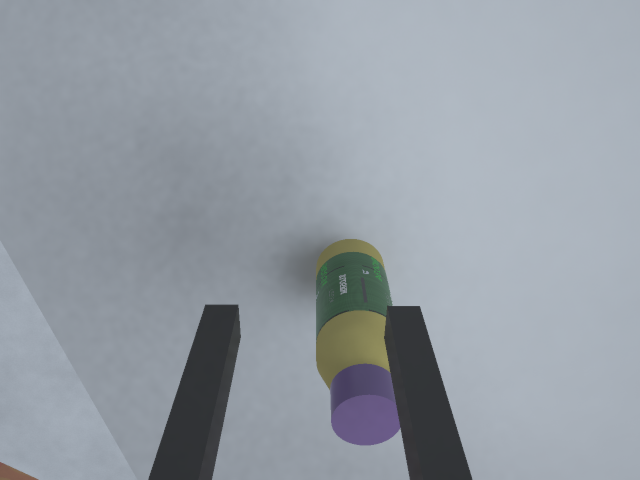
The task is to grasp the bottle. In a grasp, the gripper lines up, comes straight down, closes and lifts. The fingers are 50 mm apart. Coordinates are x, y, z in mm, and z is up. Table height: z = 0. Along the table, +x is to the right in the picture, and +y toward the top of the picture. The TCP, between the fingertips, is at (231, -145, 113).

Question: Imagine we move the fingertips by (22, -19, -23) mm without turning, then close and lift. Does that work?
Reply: No

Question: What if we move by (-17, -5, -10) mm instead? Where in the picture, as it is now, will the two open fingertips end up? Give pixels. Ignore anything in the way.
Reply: (198, 314) and (335, 315)

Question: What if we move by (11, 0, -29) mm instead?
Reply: (278, 273) and (405, 274)

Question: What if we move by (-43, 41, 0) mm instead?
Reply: (87, 210) and (252, 212)

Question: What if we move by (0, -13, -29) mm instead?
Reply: (251, 302) and (374, 303)
